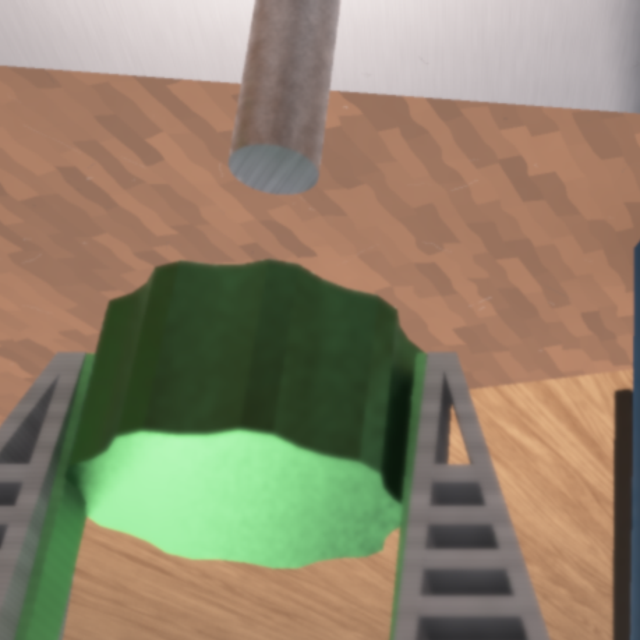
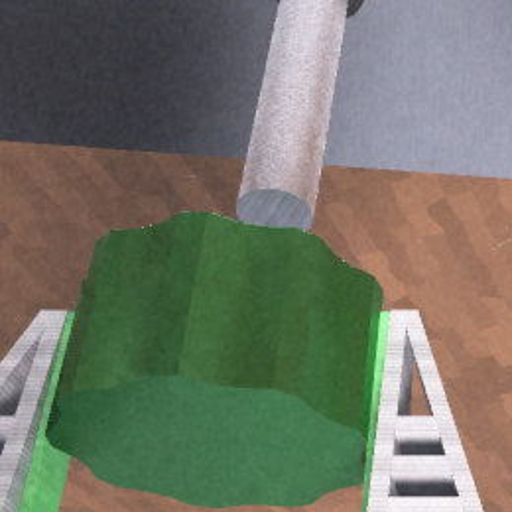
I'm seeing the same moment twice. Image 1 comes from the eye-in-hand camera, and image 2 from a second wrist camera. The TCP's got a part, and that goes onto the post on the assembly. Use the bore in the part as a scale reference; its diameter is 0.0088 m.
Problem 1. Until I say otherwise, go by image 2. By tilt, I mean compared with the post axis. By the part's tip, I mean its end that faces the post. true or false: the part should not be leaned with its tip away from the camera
false
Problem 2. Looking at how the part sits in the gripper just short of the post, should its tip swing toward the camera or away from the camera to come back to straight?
Its tip should swing 5° away from the camera.
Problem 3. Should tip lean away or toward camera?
away
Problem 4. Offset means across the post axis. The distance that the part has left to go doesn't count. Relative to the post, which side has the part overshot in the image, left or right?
Left
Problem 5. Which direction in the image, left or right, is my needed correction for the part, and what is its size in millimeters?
Right, 1.9 mm
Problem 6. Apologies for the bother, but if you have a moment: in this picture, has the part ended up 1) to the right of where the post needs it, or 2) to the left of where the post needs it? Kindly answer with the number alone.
2
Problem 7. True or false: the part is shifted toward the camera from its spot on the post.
True
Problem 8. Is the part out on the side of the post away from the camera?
No
